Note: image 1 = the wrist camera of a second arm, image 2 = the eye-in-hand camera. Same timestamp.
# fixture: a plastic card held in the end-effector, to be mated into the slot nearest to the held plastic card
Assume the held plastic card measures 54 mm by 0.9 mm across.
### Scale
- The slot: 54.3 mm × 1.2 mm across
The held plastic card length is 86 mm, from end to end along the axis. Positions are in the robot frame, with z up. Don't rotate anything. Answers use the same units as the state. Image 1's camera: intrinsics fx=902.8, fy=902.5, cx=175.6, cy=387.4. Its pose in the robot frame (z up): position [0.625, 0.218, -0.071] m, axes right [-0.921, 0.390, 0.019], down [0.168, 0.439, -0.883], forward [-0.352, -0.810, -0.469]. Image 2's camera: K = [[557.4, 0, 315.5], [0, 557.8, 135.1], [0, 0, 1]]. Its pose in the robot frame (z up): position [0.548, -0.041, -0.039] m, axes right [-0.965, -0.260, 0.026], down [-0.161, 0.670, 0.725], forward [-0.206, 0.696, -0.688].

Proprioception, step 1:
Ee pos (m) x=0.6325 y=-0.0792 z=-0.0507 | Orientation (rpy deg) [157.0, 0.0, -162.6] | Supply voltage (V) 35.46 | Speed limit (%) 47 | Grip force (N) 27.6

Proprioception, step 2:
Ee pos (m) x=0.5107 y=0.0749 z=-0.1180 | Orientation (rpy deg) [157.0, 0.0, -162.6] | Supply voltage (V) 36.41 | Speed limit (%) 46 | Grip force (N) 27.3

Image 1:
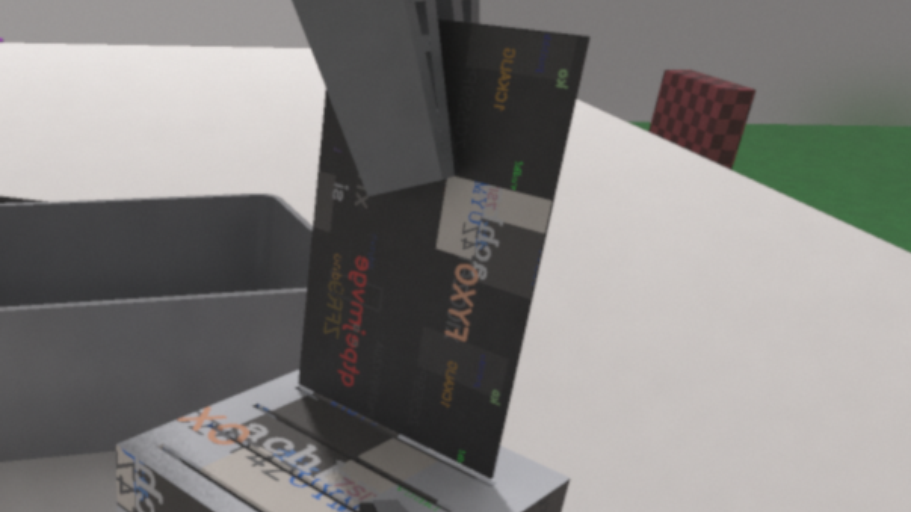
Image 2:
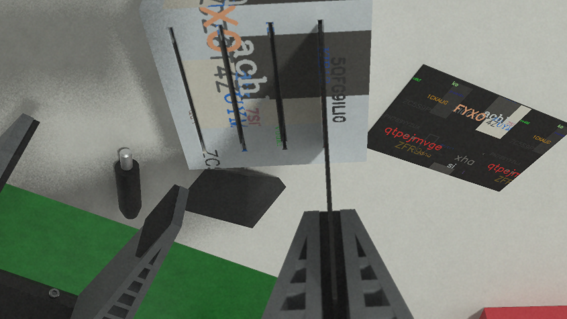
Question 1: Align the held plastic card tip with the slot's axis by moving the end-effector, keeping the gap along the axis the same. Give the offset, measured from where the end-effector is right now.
x=0.0000 y=0.0000 z=0.0000
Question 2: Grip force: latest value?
27.3 N
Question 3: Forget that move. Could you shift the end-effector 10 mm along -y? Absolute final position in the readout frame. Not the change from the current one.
x=0.5107 y=0.0649 z=-0.1180
